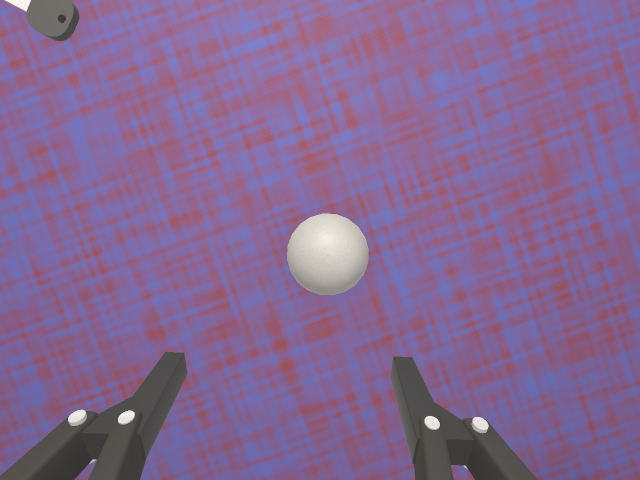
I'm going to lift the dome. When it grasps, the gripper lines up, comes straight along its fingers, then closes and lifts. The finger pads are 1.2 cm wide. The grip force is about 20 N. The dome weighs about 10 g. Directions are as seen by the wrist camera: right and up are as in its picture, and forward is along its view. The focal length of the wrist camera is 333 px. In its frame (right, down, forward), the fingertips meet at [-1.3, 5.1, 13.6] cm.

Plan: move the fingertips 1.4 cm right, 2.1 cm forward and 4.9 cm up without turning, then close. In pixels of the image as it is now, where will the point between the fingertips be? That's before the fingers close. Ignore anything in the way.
[323, 245]

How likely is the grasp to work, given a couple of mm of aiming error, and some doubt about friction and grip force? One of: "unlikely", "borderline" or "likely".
likely

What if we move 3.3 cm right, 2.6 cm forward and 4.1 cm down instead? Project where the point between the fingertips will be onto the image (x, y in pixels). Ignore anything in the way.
[363, 431]

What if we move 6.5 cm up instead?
[289, 207]
